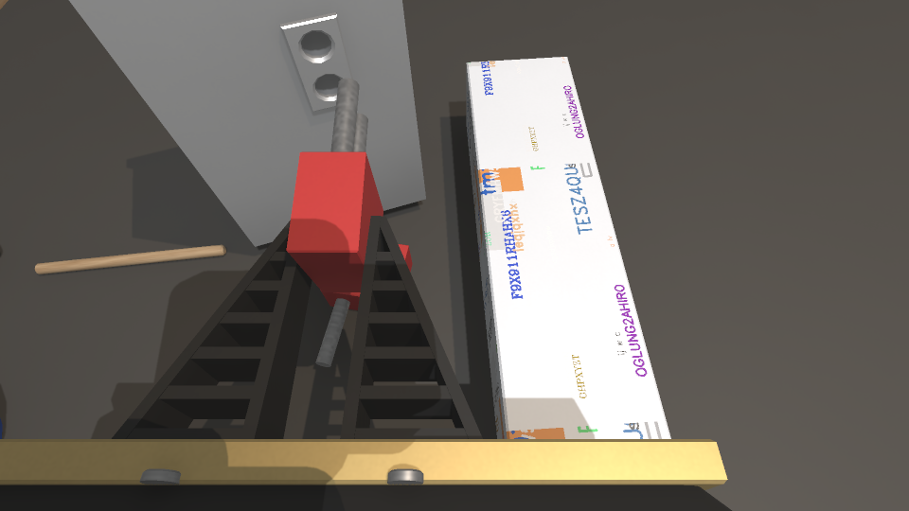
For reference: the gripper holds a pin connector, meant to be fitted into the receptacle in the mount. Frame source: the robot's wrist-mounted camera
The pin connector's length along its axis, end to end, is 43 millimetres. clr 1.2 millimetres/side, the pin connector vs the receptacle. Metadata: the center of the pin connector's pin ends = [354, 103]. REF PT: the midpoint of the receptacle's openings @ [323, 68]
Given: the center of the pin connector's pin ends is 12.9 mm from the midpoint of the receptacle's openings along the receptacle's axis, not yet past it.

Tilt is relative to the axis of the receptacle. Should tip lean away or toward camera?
away
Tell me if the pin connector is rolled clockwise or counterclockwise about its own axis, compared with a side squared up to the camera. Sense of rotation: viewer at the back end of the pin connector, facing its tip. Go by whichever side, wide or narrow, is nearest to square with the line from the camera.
counterclockwise
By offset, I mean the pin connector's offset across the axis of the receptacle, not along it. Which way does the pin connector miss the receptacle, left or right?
right
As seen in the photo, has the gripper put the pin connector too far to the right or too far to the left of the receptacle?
It has put it too far to the right.
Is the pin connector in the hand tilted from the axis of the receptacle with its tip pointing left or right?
right
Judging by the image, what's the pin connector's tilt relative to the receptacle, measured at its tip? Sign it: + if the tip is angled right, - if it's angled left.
18°
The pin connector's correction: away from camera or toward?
Toward the camera.
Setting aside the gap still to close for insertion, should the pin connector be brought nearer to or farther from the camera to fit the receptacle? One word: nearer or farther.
nearer
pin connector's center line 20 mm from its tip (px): [347, 175]
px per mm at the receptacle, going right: 4.1
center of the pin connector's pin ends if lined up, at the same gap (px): [333, 102]
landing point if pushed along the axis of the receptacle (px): [343, 69]
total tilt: 20°
